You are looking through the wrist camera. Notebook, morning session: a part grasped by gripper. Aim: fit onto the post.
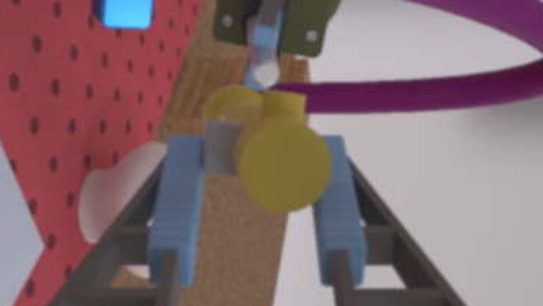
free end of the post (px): x=265, y=74
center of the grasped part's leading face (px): x=233, y=115
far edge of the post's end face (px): x=266, y=84
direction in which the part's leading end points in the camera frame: [-0.11, -0.11, 0.99]
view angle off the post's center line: 18°
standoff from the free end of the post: 28.9 mm
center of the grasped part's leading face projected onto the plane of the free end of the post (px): x=233, y=81
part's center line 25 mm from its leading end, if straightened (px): x=234, y=153

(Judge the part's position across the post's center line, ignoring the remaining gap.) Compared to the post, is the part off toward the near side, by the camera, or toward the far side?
Toward the far side, 1.1 mm.

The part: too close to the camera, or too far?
Too far

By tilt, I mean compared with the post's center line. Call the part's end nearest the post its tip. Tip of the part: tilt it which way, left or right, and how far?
6° to the right

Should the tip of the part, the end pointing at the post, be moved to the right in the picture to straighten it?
Yes

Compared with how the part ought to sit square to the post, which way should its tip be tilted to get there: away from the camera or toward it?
Toward it

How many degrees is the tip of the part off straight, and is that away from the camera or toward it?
16°, away from the camera
